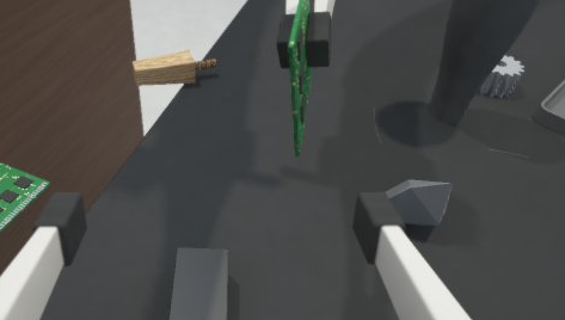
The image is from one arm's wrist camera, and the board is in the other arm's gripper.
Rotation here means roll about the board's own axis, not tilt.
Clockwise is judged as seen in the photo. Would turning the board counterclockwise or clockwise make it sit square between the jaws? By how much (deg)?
Counterclockwise, 2°
